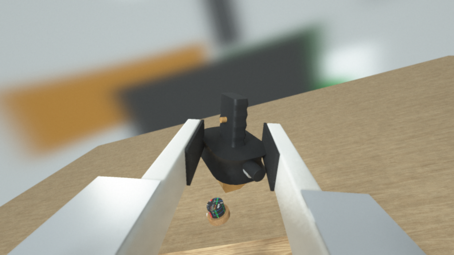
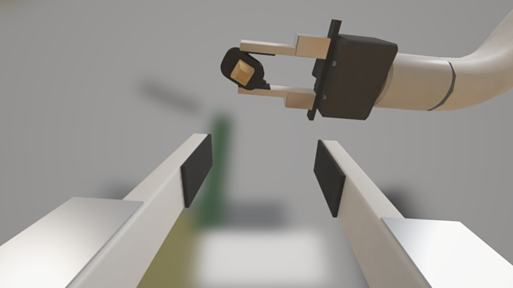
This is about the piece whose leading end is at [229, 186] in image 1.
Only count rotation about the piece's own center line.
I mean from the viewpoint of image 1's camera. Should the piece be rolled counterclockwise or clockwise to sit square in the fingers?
clockwise
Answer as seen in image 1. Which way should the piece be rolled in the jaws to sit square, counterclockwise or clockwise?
clockwise
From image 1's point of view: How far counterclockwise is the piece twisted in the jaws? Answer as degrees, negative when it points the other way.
28
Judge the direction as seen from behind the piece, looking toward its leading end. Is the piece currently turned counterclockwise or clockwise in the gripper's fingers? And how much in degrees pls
counterclockwise, 28 deg
